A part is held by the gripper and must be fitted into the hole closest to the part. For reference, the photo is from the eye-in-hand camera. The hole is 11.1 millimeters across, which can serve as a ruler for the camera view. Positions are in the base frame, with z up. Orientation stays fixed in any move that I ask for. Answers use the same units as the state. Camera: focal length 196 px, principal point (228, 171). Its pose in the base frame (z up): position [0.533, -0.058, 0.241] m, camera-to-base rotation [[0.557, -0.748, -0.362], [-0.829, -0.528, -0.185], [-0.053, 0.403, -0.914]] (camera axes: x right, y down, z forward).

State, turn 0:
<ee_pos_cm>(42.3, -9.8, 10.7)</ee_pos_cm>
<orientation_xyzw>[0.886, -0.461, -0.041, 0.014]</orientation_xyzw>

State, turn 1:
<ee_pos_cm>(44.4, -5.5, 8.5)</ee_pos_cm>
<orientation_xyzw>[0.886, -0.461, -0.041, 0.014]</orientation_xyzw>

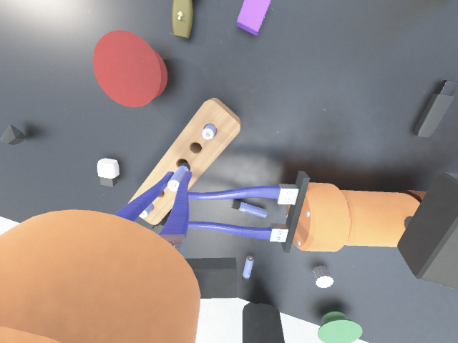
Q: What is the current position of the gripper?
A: (44.4, -5.5, 8.5)
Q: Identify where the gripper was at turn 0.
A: (42.3, -9.8, 10.7)
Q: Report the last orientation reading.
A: [0.886, -0.461, -0.041, 0.014]
